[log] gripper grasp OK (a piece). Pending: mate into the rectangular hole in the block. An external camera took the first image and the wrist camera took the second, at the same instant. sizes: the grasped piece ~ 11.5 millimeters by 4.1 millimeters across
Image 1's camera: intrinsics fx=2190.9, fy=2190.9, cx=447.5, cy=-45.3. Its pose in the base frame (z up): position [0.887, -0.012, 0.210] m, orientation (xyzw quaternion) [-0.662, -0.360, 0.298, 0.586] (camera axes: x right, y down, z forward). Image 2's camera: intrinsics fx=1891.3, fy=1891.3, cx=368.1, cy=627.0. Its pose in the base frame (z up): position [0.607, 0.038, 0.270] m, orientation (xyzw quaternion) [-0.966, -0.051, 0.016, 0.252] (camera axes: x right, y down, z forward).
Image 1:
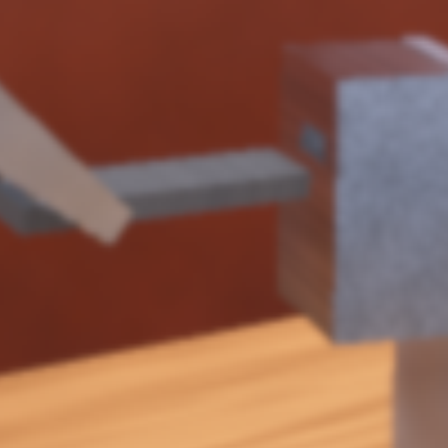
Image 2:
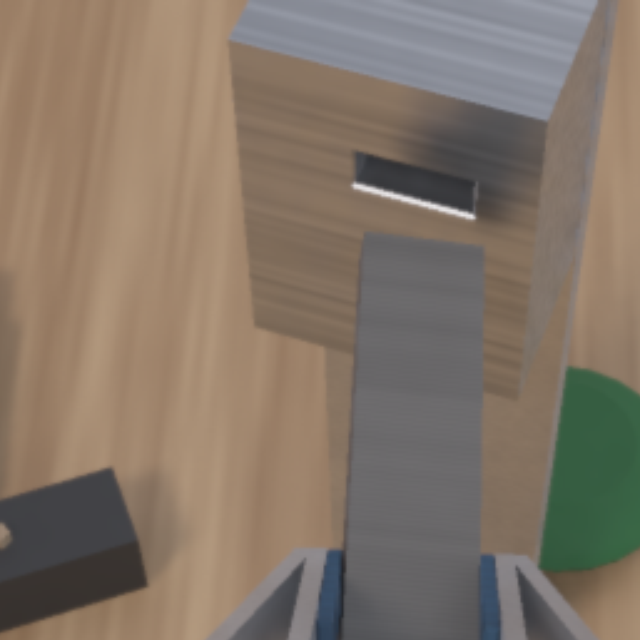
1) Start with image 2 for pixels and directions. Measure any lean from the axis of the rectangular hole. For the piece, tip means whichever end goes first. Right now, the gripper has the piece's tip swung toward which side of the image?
Left
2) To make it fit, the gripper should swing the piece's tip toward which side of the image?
Right
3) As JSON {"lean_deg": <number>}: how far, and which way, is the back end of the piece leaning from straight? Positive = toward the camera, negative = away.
{"lean_deg": 6}
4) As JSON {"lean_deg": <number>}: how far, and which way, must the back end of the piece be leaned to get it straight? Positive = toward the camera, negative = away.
{"lean_deg": -6}
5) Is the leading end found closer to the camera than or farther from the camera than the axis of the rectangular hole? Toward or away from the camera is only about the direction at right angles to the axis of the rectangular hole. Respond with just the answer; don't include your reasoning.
farther
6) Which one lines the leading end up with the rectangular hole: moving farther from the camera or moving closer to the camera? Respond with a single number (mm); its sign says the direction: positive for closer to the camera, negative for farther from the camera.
3.1
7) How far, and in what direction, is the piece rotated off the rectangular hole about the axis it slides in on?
8 degrees clockwise
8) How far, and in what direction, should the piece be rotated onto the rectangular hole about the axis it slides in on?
8 degrees counterclockwise
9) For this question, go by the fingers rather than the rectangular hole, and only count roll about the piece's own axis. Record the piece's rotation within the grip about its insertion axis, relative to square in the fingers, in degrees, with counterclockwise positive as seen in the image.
-8°
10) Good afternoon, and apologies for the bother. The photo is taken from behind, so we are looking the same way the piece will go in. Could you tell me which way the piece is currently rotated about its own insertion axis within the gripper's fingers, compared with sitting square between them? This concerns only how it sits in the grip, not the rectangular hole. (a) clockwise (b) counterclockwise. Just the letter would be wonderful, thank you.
a
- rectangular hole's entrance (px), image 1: [313, 143]
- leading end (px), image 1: [289, 172]
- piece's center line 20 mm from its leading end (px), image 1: [179, 186]
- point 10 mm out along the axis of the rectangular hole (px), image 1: [251, 146]
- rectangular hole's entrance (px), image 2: [413, 184]
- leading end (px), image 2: [421, 252]
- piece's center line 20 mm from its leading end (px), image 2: [415, 421]
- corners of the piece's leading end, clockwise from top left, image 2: [364, 231], [484, 245], [476, 274], [359, 259]
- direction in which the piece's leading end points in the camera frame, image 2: [0.04, -0.86, 0.51]
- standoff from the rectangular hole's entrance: 4.5 mm
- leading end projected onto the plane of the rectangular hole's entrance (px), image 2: [436, 218]
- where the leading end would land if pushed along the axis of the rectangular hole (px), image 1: [317, 170]
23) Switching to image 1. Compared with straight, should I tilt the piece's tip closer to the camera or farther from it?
Closer to the camera.
